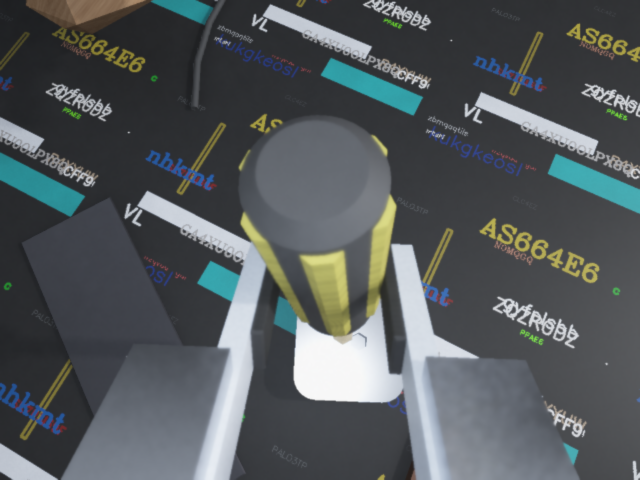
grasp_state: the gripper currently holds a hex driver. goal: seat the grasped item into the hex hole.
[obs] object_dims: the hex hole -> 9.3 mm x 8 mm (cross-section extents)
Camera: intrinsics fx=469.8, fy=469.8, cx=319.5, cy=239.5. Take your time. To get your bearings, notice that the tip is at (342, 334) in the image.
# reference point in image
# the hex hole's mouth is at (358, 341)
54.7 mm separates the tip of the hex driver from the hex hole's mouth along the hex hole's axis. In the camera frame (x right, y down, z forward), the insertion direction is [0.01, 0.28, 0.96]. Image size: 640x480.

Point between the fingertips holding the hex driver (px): (331, 257)
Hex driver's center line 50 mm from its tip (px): (337, 306)
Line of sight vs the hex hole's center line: 6°
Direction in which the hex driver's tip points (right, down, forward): [0.08, 0.35, 0.93]
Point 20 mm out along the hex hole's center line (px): (361, 338)
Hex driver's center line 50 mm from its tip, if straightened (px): (348, 319)
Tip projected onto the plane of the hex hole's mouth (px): (339, 344)
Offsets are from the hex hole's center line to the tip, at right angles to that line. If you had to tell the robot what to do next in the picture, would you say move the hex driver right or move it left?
I'd say move it right.
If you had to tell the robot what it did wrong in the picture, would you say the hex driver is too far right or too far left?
I'd say it's too far left.
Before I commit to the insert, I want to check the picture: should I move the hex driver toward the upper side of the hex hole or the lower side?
Move it toward the upper side in the picture.
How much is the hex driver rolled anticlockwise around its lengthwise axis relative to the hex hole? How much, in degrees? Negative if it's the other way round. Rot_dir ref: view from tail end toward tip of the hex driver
0
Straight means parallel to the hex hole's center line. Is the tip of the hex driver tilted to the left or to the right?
The tip is tilted to the right.
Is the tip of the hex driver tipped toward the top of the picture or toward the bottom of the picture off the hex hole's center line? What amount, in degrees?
Down, 4°
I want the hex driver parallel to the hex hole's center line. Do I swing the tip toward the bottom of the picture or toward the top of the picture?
Up
